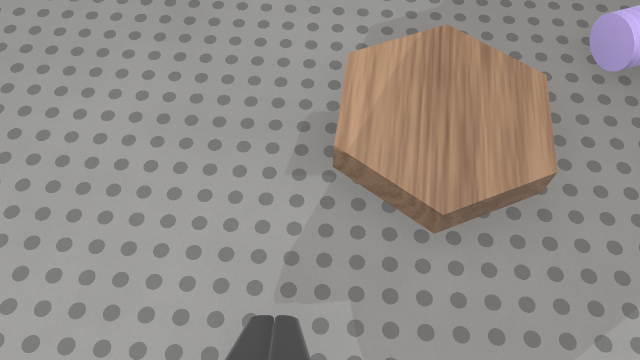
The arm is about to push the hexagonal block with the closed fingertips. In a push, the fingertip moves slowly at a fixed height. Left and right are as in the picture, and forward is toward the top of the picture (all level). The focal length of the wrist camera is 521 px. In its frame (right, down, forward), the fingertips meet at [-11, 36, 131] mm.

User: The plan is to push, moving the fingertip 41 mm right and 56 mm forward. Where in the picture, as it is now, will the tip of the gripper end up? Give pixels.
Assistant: [417, 144]

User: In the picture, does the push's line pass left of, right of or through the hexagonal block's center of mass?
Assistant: Through it

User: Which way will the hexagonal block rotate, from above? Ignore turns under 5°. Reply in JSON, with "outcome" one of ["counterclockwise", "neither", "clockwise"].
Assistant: {"outcome": "neither"}

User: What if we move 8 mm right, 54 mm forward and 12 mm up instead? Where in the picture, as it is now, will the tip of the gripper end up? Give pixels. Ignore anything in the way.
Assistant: [307, 121]

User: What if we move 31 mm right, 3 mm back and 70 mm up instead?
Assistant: [471, 204]
